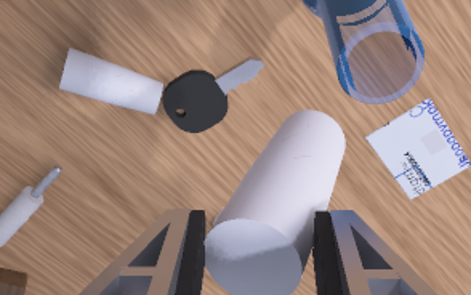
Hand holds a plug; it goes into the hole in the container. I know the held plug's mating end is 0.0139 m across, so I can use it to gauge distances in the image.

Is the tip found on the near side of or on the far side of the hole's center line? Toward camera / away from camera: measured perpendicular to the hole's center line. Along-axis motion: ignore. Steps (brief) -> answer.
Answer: Tip at [311, 141], hole at [380, 65]
Gap along the axis ≈ 28.3 mm
Pushed straight in, it lands at [296, 64]
Its miss has a component of 28.3 px to the near side
Scale that way ≈ 4.58 px/mm
Offset = 28.3 / 4.58 = 6.2 mm
So: Near side

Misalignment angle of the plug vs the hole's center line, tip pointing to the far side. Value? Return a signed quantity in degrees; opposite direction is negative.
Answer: +9

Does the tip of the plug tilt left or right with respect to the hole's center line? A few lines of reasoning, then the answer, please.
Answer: Tip at [311, 141]
30 mm back along its center line: [261, 241]
If it were straight, that would be at [333, 252]
The difference has a component of 64.9 px left
At about 6.84 px/mm, that's 64.9 / 6.84 = 9.5 mm
Its rear end leans asin(9.5 / 30) = 18° that way, so its tip points right
So: Right
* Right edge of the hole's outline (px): [416, 53]
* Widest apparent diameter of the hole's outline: 74 px
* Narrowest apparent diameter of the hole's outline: 63 px
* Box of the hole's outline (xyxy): [345, 31, 416, 97]
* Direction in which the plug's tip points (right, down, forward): [0.32, -0.64, 0.70]
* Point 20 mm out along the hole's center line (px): [399, 117]
